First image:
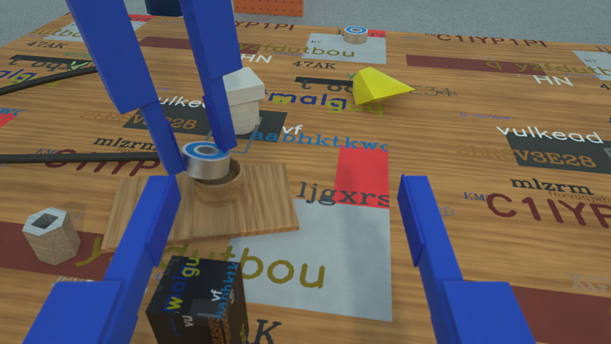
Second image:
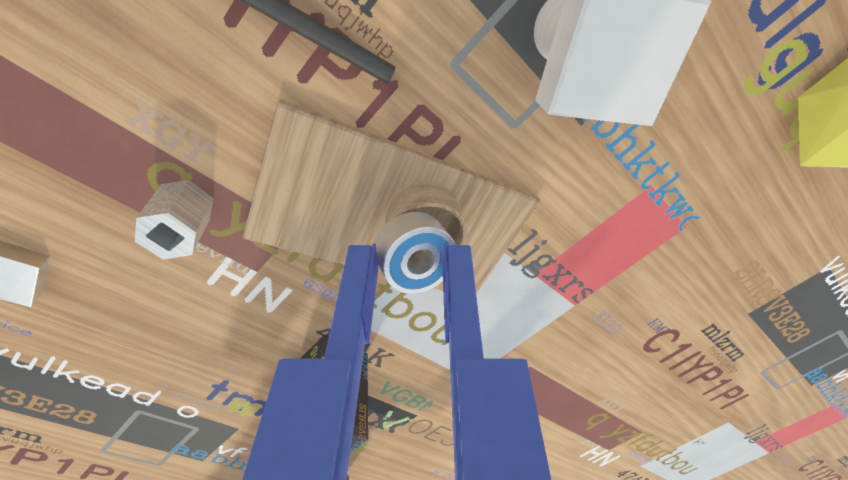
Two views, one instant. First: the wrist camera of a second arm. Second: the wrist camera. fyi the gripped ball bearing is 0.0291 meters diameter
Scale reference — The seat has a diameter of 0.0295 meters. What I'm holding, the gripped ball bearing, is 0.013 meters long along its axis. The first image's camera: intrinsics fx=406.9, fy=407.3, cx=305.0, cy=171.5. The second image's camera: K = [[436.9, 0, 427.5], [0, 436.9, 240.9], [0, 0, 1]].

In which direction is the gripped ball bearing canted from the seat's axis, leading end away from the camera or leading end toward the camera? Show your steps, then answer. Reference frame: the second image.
Leading end at [409, 245]
10 mm back along its center line: [418, 258]
If it were straight, that would be at [411, 261]
The difference has a component of 1.3 px toward the camera
At about 2.03 px/mm, that's 1.3 / 2.03 = 0.6 mm
Its tail end leans asin(0.6 / 10) = 3° that way, so its leading end points away from the camera
=> away
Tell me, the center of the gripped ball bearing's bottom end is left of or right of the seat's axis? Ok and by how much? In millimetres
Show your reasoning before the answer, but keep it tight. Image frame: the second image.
Leading end at [409, 245], seat at [427, 237]
Gap along the axis ≈ 4.1 mm
Pushed straight in, it lands at [408, 238]
Its miss has a component of 18.3 px left
Scale that way ≈ 2.48 px/mm
Offset = 18.3 / 2.48 = 7.4 mm
=> left, 7.4 mm
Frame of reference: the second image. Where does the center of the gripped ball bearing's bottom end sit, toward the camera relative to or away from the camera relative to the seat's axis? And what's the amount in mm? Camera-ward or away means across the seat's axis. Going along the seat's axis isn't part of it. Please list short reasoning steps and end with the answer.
The second image: leading end at [409, 245], seat at [427, 237]
The first image: leading end at [205, 168], seat at [216, 169]
Let g be the gap along the axis, d the offset away from the second image's camera, and s the offset to the right in the second image
s ≈ -7.4 mm
In the second image it looks 1.5 mm out along the axis: 0.61 g + 0.79 d + 0.03 s = 1.5
In the first image it looks 1.8 mm out along the axis: 0.8 g - 0.54 d + 0.27 s = 1.8
Solving: g = 4.1 mm, d = -1.0 mm
=> toward, 1.0 mm
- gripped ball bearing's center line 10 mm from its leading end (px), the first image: [206, 154]
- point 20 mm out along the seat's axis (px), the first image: [213, 144]
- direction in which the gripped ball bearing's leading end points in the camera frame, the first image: [-0.17, 0.89, 0.42]
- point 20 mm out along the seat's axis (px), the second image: [433, 270]
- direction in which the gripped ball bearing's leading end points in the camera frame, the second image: [-0.36, -0.49, 0.79]
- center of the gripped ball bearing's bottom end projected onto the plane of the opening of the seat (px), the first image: [206, 173]
